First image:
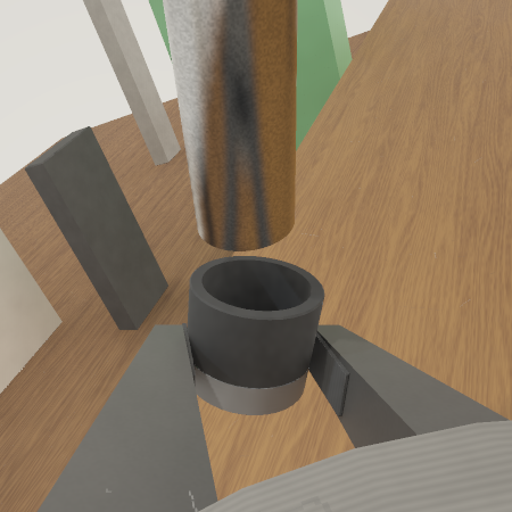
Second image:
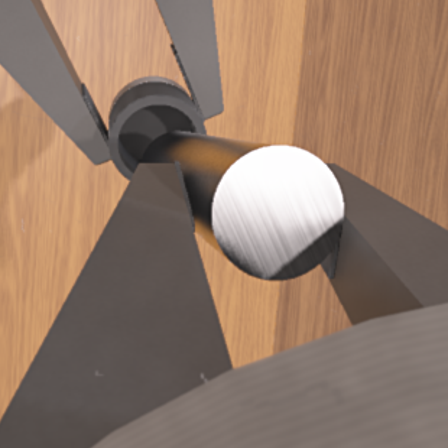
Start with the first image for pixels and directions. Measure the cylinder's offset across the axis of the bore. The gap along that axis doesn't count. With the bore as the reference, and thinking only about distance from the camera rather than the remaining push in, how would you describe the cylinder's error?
Further from the camera than the target

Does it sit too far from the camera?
Yes.

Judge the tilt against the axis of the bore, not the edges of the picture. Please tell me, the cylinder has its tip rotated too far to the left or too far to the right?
Too far to the right.

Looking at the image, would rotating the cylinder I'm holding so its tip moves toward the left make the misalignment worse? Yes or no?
No

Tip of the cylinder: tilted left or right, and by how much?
Right by 8.2°

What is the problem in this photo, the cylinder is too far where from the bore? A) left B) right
A

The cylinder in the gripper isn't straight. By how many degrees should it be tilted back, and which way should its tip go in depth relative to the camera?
14.5°, tip toward the camera

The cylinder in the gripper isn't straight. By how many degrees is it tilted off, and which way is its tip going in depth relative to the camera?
14.5°, tip away from the camera
